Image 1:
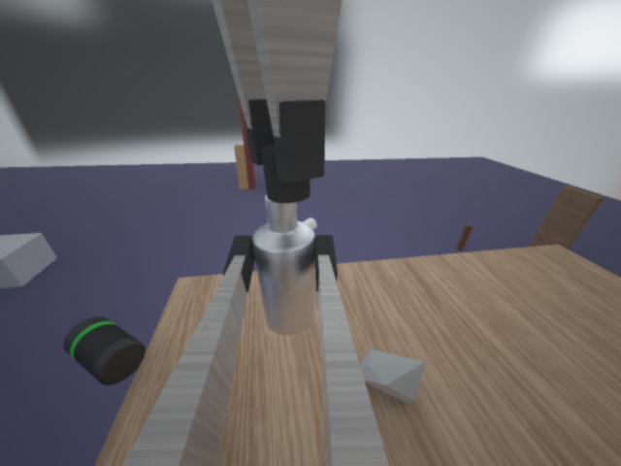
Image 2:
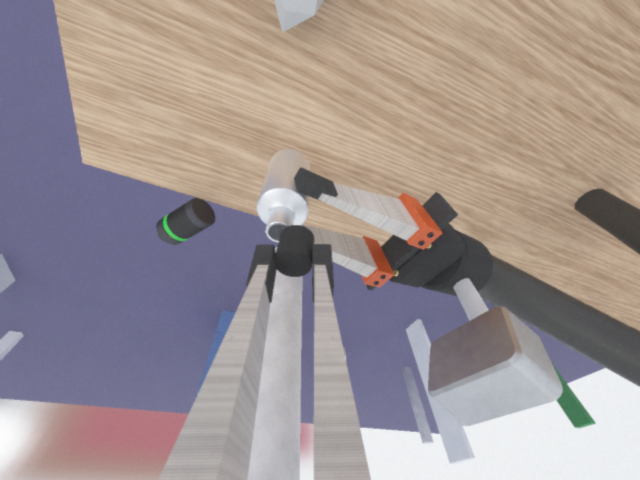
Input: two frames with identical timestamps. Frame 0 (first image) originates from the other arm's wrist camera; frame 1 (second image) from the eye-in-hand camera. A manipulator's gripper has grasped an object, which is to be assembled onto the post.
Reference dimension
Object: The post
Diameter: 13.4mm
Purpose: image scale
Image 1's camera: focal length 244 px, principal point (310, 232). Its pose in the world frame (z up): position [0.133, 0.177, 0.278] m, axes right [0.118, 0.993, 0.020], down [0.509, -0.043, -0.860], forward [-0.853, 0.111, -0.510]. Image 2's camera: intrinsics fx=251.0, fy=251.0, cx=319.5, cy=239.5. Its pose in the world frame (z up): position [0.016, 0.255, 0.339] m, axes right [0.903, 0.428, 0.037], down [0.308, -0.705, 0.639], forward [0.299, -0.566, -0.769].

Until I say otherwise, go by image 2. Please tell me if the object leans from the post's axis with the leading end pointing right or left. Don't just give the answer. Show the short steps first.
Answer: Leading end at (297, 237)
10 mm back along its center line: (295, 251)
If it were straight, that would be at (296, 251)
The difference has a component of 1.2 px left
At about 2.14 px/mm, that's 1.2 / 2.14 = 0.6 mm
Its back end leans asin(0.6 / 10) = 3° that way, so its leading end points right
Answer: Right
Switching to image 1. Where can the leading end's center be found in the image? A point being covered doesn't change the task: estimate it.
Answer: (289, 195)
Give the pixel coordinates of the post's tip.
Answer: (280, 195)
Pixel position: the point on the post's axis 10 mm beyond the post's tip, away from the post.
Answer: (278, 172)
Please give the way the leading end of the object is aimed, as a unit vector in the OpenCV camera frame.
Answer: [0.04, 0.89, 0.46]
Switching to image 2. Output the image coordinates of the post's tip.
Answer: (278, 232)
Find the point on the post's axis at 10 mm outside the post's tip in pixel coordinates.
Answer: (276, 246)
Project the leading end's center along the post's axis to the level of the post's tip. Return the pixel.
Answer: (297, 233)
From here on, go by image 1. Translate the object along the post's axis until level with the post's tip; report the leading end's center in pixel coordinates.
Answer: (289, 203)
